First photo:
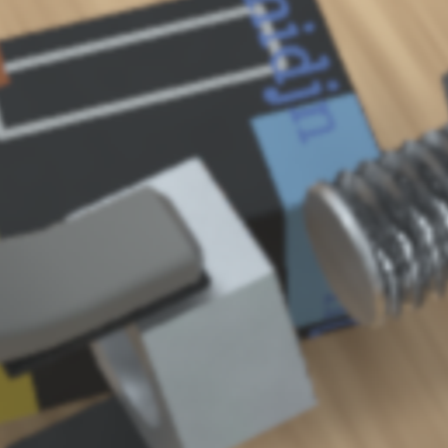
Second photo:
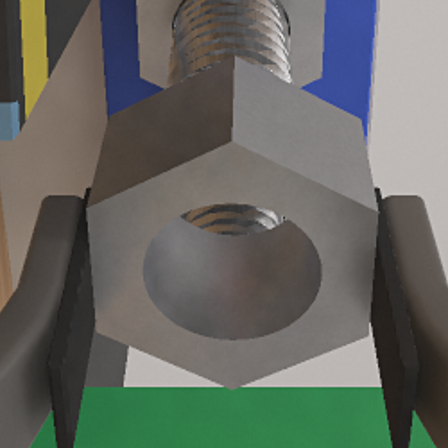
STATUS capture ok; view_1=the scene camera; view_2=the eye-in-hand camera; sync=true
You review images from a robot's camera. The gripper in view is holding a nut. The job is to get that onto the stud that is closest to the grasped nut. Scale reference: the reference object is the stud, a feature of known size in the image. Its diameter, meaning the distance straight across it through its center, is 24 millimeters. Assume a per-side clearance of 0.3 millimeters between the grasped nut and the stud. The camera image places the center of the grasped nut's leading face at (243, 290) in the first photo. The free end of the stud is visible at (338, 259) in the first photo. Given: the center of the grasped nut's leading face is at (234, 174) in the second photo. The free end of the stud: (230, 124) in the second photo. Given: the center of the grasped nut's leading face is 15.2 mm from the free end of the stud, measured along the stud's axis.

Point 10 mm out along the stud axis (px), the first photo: (280, 287)
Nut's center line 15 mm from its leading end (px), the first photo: (152, 334)
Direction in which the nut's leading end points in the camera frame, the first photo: [0.86, -0.43, 0.28]
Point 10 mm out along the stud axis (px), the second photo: (230, 162)
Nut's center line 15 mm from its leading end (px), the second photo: (232, 245)
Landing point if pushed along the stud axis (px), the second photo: (234, 116)
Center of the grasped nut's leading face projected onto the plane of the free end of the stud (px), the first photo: (333, 248)

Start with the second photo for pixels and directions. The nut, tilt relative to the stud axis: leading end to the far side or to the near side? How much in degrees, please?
0°

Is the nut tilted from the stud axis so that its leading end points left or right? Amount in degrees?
1° right

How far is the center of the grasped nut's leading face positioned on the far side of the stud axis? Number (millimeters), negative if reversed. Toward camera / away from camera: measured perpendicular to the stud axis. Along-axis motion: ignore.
-1.7

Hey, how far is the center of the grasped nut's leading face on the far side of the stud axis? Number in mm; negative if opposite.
-1.7
